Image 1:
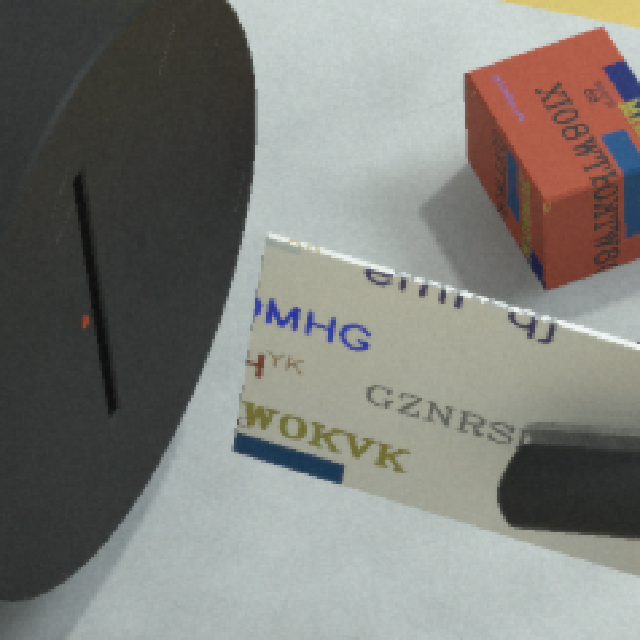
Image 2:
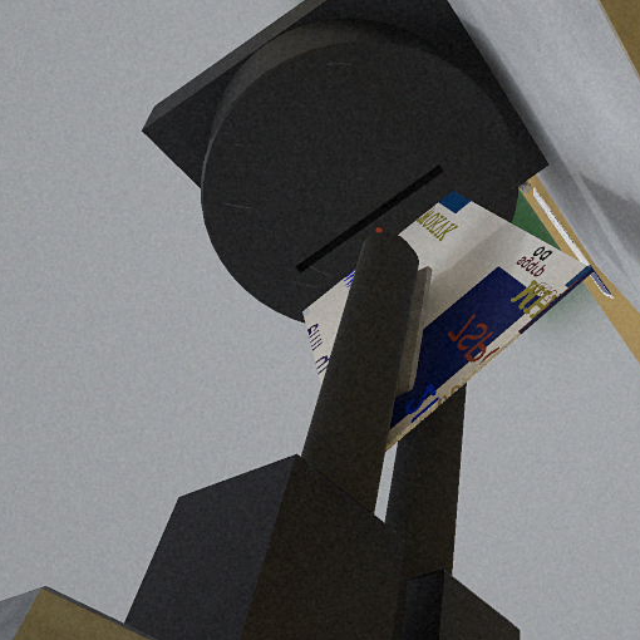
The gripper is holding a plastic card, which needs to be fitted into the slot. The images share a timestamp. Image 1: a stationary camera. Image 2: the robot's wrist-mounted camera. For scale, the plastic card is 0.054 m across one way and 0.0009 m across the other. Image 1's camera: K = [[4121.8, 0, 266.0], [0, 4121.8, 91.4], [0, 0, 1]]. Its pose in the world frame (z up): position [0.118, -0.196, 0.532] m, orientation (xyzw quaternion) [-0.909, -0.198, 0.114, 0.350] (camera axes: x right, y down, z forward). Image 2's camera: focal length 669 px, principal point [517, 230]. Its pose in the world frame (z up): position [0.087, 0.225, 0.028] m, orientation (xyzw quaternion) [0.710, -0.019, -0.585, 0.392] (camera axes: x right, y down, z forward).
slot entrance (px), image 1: [97, 299]
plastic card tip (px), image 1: [249, 345]
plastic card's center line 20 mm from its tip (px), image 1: [378, 384]
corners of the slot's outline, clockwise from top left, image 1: [82, 169], [119, 409], [111, 422], [74, 182]
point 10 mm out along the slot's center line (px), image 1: [156, 319]
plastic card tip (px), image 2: [380, 250]
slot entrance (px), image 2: [370, 219]
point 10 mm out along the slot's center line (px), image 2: [374, 233]
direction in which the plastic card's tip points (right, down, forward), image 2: [-0.37, -0.21, 0.90]
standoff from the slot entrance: 24.6 mm
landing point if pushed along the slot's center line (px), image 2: [369, 215]
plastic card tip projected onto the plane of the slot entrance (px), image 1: [102, 295]
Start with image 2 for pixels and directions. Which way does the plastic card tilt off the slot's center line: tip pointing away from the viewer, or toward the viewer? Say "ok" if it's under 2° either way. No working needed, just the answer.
away
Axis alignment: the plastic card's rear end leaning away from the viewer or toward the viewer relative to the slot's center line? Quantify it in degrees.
toward, 12°
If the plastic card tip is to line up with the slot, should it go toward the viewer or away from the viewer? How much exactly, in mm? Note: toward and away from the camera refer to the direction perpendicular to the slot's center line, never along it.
away, 1.6 mm
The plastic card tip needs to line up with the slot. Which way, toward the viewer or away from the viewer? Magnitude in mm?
away, 1.6 mm
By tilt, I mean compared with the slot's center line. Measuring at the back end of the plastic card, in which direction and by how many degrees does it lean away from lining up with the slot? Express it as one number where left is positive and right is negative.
-6°
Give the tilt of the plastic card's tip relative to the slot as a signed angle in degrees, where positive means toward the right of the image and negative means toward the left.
-6°
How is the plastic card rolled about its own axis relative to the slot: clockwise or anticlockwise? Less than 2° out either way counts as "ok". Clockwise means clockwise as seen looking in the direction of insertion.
ok
